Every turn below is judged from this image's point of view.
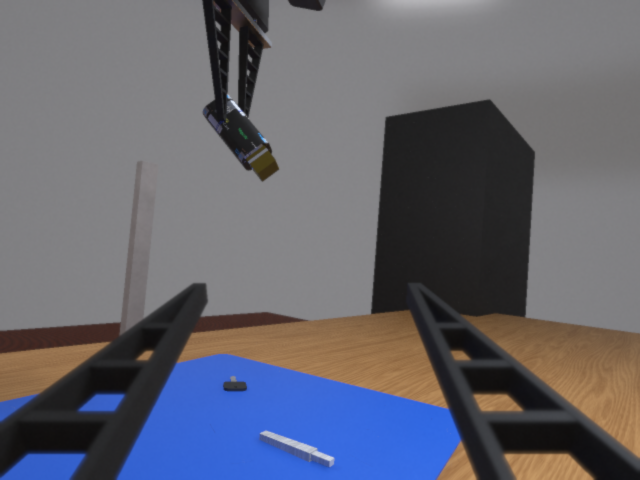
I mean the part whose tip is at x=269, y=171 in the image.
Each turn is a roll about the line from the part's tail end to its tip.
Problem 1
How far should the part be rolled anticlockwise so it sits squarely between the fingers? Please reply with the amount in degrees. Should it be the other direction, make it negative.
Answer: 17
